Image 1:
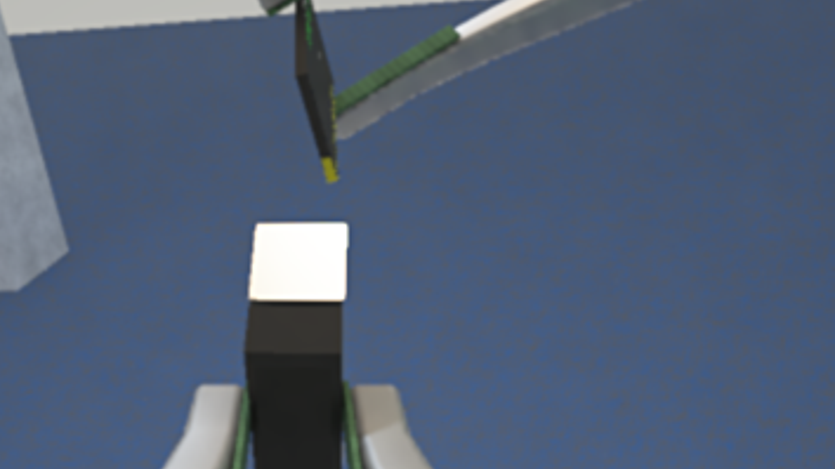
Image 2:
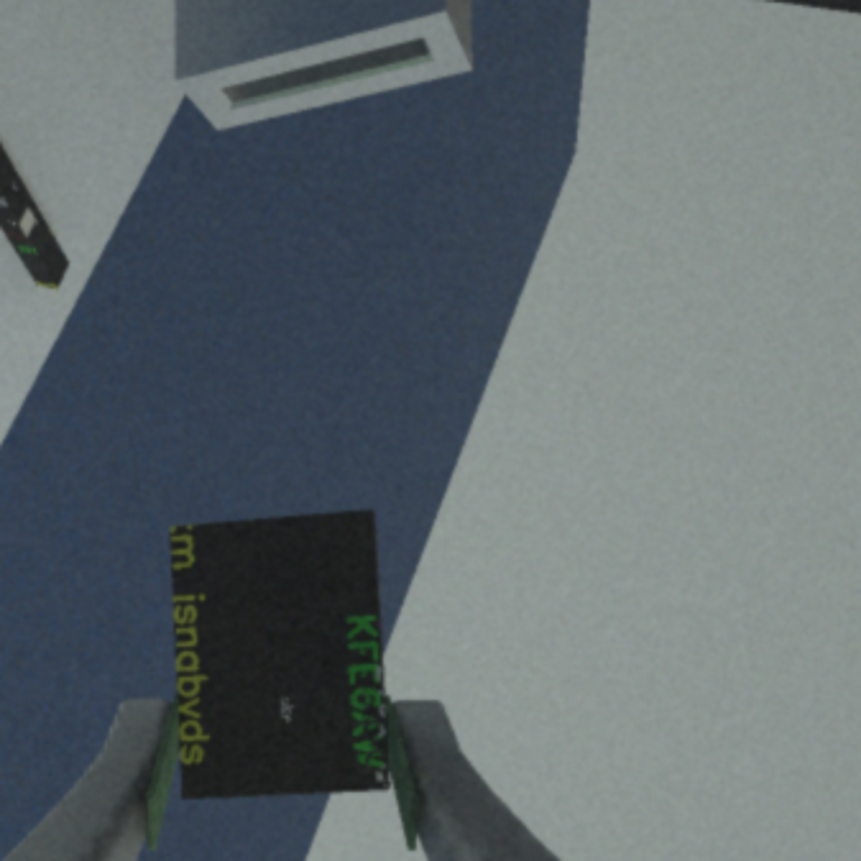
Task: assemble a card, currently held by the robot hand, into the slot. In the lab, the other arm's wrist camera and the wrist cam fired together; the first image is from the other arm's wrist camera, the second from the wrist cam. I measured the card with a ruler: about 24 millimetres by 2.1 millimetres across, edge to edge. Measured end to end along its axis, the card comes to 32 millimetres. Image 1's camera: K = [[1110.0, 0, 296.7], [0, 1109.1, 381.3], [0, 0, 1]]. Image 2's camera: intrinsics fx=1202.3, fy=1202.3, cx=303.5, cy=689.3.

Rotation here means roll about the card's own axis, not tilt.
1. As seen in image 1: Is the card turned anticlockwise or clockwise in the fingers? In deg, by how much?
11 degrees clockwise
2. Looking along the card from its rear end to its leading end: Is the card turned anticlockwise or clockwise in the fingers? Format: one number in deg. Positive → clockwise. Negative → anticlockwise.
-11
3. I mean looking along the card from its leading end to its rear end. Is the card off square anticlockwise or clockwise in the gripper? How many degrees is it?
11 degrees clockwise
